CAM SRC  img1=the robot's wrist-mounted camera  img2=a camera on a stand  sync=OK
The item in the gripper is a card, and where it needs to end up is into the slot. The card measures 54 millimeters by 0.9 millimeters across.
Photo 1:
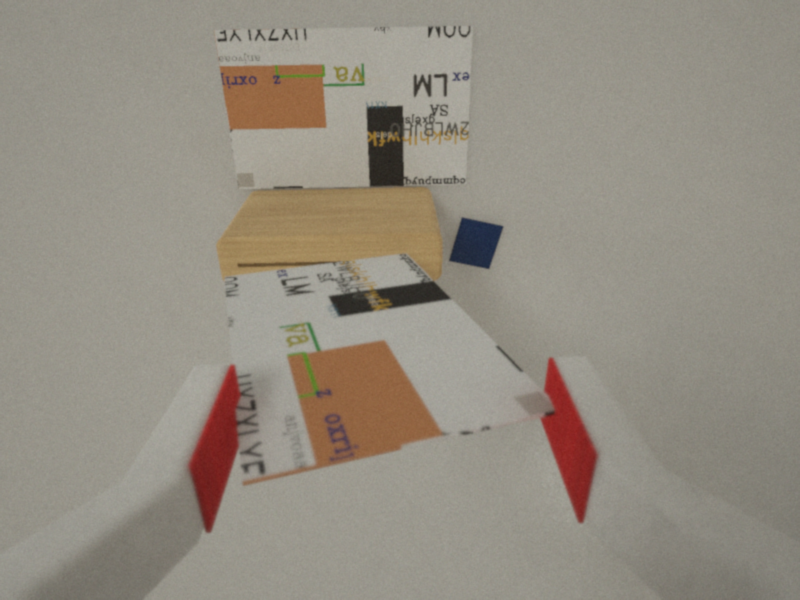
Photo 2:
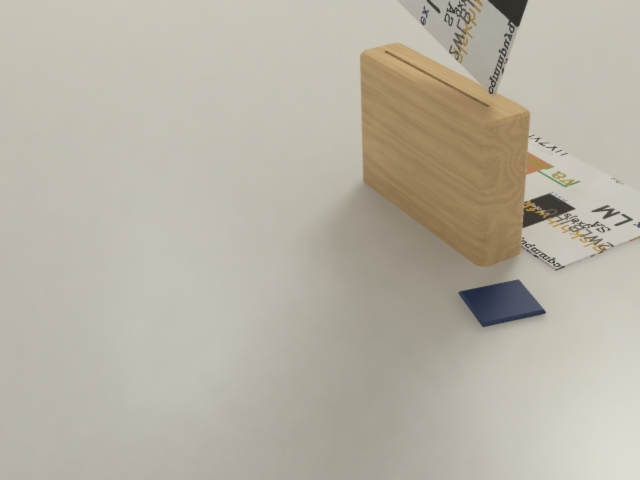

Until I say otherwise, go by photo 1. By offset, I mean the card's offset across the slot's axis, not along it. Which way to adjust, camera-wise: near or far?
Far.

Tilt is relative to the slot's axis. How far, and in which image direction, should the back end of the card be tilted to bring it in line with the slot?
14.6° to the left

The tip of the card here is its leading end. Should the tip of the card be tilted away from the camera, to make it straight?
No

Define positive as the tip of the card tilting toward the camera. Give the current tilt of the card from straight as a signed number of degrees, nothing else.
-8.8

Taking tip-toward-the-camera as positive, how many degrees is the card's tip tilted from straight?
-8.8 degrees

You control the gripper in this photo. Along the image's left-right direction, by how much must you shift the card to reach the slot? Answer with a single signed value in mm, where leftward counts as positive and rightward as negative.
-1 mm
